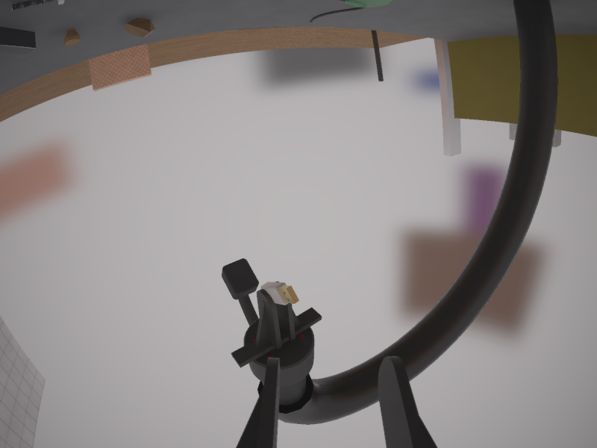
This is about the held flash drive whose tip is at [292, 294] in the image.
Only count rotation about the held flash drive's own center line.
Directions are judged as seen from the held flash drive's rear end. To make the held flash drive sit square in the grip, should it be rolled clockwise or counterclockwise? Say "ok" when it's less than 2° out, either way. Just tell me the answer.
Counterclockwise

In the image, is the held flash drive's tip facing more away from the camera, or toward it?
Toward

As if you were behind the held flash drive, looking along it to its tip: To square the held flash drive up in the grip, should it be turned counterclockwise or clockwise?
Counterclockwise

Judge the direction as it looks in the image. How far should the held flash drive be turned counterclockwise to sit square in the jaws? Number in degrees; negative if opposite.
-6
